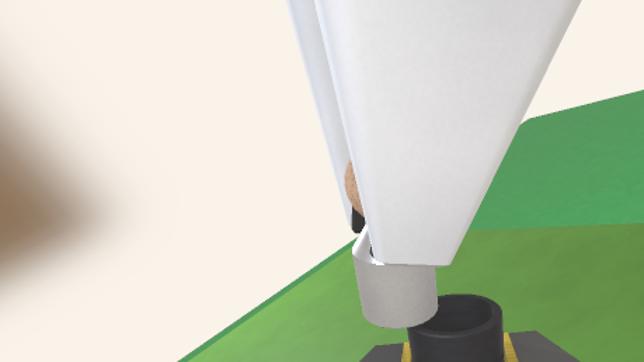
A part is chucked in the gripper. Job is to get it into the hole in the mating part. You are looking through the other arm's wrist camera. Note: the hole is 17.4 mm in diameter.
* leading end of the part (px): (401, 310)
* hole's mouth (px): (454, 312)
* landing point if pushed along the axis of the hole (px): (401, 313)

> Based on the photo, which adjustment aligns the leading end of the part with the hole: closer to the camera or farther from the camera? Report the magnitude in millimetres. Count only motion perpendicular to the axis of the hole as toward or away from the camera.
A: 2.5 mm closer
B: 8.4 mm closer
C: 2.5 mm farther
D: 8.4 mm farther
A

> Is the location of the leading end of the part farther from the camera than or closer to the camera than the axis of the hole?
farther

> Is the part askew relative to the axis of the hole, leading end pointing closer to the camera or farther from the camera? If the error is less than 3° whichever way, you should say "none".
farther

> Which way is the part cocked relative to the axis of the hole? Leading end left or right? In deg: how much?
2° left
